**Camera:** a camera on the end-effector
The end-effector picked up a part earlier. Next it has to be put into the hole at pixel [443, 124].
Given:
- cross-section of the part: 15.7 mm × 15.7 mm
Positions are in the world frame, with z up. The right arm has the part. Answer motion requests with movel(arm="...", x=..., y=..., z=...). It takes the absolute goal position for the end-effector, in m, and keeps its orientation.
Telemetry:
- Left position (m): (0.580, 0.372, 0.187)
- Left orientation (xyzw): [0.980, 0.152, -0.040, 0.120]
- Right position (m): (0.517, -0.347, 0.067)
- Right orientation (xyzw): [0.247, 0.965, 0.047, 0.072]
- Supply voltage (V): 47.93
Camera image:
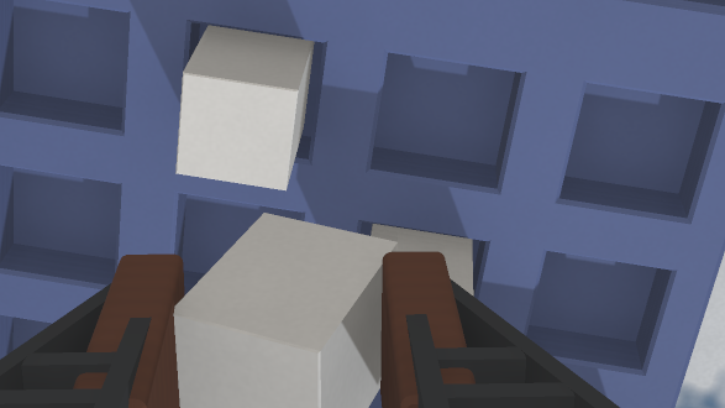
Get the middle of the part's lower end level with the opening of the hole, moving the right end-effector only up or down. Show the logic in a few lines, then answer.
Now at (0.517, -0.347, 0.067)
Move by (0.000, 0.000, -0.044)
x: 0.517 + 0.000 = 0.517
y: -0.347 + 0.000 = -0.347
z: 0.067 - 0.044 = 0.023
Final answer: movel(arm="right", x=0.517, y=-0.347, z=0.023)
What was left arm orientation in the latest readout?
[0.980, 0.152, -0.040, 0.120]
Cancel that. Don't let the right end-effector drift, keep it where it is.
movel(arm="right", x=0.517, y=-0.347, z=0.067)
